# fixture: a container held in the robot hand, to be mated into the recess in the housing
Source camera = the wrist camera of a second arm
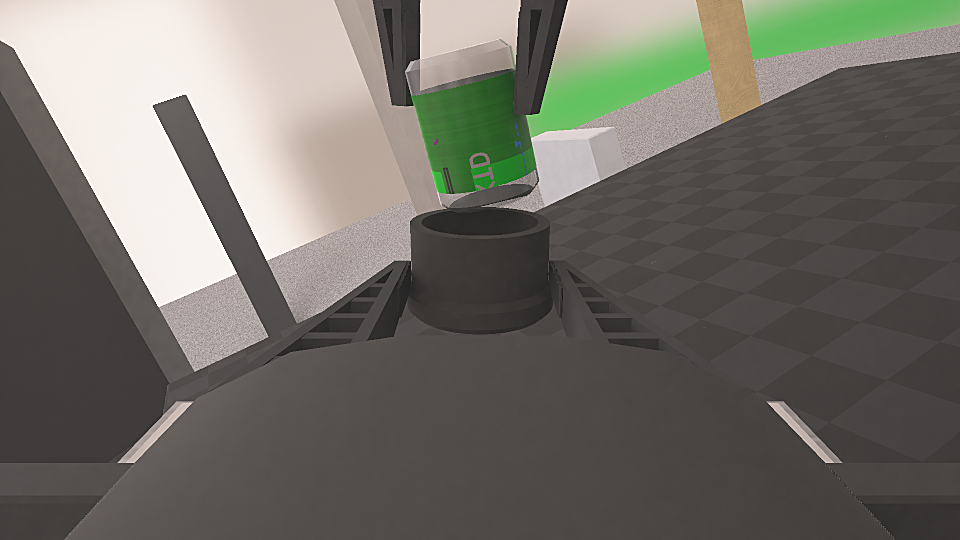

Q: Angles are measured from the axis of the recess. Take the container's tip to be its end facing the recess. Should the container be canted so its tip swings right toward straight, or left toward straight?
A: Left

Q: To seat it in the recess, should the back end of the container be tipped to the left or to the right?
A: right

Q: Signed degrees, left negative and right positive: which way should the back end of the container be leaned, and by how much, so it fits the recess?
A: +13°

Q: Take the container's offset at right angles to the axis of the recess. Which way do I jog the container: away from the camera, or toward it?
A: toward

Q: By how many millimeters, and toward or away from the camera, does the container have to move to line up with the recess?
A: 9.2 mm toward the camera.

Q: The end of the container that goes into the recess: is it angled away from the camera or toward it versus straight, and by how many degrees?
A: Away from the camera, 3°

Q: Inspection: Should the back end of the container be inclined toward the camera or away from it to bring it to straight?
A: The back end should be inclined 3° away from the camera.

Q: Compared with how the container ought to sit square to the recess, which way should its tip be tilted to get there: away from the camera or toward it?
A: Toward it

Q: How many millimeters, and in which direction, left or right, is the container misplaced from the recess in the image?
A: 2.9 mm, right

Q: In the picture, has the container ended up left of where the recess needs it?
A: No
